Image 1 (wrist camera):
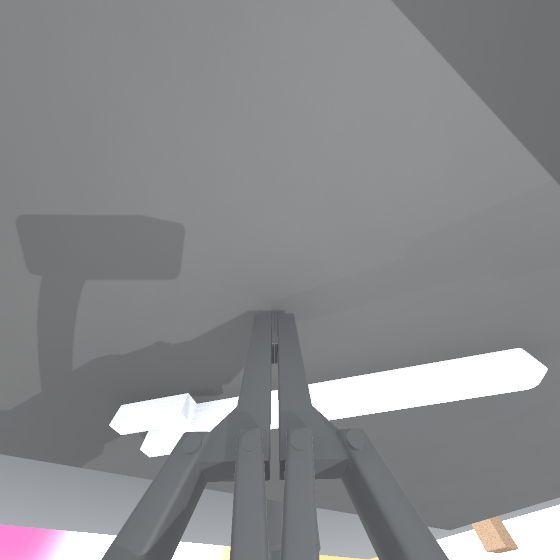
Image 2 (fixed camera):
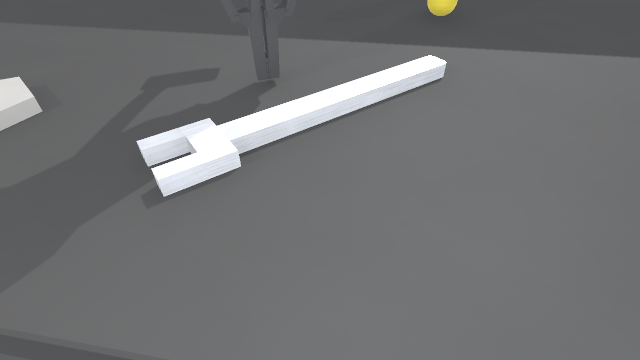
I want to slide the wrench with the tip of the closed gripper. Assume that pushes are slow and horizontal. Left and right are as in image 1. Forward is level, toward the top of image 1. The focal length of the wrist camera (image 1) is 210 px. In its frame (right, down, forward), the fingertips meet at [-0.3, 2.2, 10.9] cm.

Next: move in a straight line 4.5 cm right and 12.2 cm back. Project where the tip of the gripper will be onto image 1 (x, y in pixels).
[332, 437]

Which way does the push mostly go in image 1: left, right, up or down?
down

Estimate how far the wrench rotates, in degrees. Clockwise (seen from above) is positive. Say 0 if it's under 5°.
22

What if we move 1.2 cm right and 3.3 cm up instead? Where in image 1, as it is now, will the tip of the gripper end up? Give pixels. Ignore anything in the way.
[304, 381]
